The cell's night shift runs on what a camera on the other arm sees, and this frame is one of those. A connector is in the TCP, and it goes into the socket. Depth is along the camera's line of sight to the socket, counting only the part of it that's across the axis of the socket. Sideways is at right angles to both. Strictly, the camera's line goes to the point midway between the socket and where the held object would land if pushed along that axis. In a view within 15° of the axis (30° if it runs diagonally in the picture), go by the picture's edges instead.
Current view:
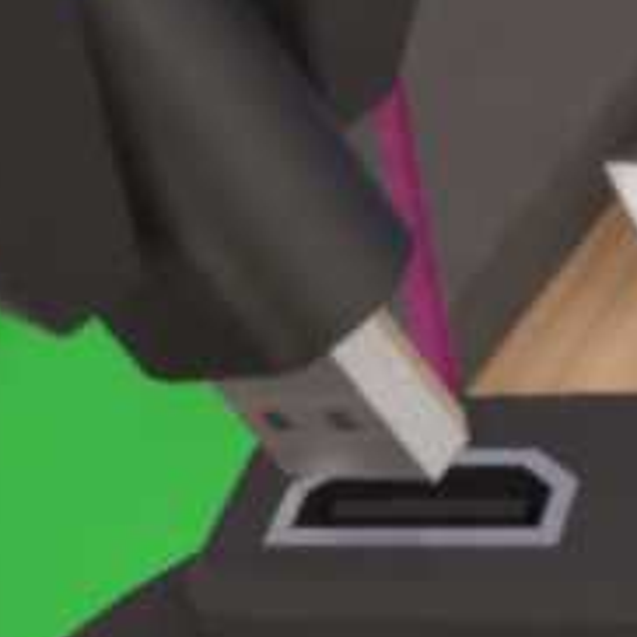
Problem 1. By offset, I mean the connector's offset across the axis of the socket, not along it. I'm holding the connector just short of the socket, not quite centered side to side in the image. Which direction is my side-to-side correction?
Rightward.
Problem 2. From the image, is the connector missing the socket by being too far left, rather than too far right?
Yes
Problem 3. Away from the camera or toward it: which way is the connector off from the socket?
toward
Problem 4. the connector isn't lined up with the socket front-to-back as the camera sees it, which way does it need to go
back, away from the camera
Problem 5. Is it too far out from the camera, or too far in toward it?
Too far in toward the camera, 2 mm.
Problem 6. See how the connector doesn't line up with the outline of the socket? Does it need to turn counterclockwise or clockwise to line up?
counterclockwise
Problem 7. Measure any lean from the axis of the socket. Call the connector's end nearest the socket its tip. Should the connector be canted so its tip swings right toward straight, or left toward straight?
Left
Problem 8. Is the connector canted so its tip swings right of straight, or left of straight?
Right
